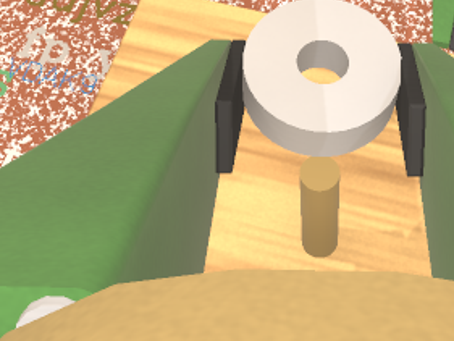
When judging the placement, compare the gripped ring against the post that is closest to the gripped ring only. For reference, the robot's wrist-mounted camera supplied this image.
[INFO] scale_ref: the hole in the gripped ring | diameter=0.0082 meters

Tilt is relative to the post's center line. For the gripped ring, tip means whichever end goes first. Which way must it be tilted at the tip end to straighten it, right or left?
right
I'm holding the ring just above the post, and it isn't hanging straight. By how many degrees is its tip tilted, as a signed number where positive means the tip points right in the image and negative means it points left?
-4°
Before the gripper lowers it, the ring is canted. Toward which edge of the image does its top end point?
Right
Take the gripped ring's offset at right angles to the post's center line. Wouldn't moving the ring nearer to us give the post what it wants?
No
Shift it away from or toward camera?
Away
